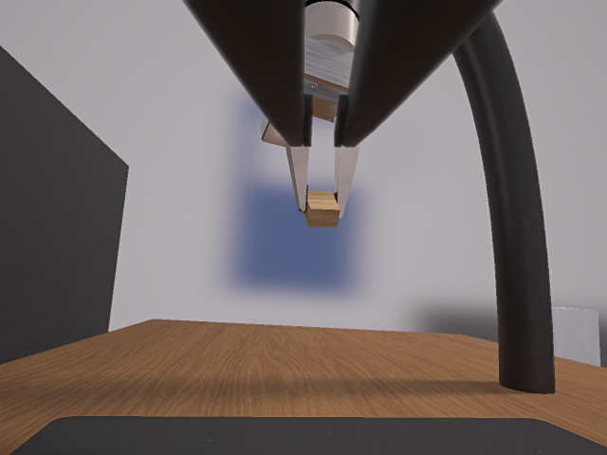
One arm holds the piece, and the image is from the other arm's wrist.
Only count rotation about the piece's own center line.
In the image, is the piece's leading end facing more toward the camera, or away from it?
Toward
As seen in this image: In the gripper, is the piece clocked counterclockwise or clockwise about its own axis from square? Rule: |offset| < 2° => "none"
Counterclockwise
